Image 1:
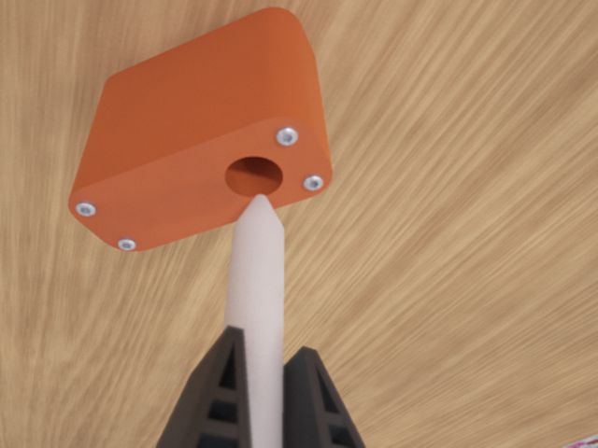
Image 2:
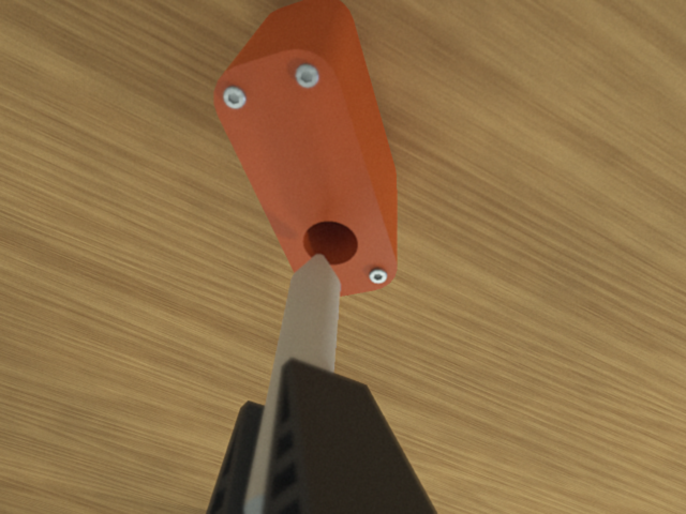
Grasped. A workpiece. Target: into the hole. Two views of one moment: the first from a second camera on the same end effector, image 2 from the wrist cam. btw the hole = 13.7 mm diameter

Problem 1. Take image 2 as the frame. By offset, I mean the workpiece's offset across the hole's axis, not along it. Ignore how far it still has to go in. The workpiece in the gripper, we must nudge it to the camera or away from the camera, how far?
To the camera, 1.5 mm.
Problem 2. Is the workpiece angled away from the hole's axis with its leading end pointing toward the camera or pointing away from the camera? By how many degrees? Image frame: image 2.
Away, 3 degrees
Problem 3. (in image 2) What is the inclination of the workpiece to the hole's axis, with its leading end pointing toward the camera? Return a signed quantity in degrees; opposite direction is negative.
-3
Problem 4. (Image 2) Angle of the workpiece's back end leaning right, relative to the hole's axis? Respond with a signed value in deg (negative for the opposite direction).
2
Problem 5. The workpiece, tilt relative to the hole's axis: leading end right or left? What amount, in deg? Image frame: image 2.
Left, 2 degrees
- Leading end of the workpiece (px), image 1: [260, 198]
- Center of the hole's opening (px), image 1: [254, 177]
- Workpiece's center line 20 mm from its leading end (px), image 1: [256, 268]
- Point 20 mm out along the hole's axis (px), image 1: [254, 245]
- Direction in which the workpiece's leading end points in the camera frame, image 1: [0.00, -0.75, 0.66]
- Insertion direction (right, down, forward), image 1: [-0.06, -0.77, 0.64]
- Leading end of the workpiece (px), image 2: [319, 258]
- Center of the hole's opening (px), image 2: [330, 243]
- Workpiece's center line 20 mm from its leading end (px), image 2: [311, 315]
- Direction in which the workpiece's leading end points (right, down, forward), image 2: [0.04, -0.59, 0.81]
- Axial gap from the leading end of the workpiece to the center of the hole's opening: 4.7 mm
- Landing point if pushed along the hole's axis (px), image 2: [321, 247]
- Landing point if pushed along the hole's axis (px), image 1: [260, 184]
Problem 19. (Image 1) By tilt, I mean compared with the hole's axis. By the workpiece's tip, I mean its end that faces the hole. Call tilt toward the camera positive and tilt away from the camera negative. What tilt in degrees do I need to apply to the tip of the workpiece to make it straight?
+2°
